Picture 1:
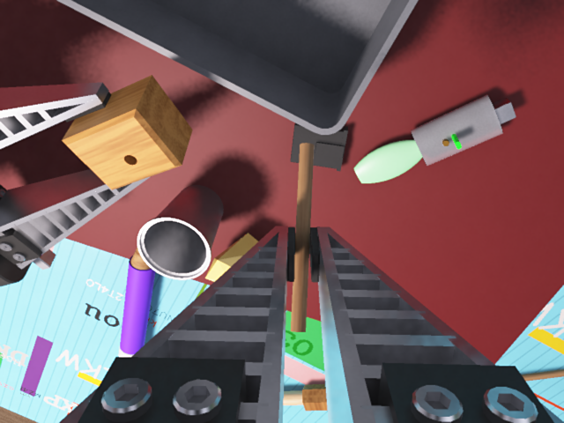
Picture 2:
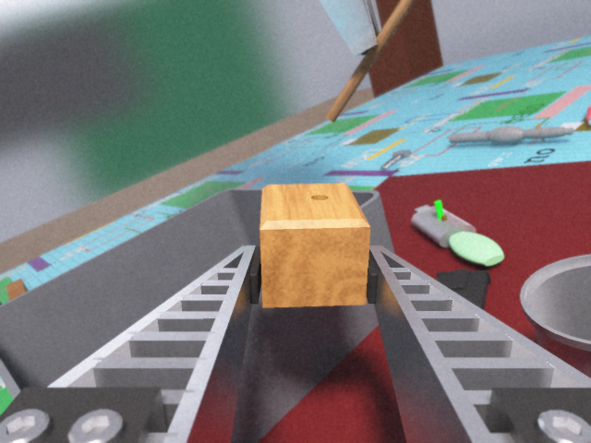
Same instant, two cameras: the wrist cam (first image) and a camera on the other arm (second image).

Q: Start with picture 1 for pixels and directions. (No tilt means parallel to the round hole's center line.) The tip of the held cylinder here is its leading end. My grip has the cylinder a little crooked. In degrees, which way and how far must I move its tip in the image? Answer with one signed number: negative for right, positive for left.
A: -8.3°

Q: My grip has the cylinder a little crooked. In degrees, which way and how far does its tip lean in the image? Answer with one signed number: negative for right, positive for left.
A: 8.3°
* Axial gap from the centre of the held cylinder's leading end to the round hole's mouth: 12 mm

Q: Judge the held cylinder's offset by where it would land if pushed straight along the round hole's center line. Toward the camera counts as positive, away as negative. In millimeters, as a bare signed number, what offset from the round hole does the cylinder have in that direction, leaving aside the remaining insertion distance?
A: 36

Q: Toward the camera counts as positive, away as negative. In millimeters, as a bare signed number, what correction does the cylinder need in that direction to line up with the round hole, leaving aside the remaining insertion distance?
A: -36
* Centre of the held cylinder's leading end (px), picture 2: (330, 118)
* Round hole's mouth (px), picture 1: (130, 160)
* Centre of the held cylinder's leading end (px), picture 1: (306, 145)

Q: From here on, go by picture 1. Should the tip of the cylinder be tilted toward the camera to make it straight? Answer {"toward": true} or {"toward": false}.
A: {"toward": false}
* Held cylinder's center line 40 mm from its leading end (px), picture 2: (390, 27)
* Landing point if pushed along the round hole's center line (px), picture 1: (307, 123)
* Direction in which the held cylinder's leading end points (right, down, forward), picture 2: [-0.50, 0.70, 0.51]
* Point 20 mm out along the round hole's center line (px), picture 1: (113, 199)
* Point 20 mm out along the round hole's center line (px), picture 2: (320, 125)
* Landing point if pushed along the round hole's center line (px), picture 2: (329, 147)
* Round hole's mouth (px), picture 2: (319, 197)

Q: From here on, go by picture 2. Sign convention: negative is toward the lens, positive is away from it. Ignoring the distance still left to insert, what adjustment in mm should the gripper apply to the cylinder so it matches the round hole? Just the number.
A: -66

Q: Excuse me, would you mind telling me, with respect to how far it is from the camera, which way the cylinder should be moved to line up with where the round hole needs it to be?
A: Nearer the camera
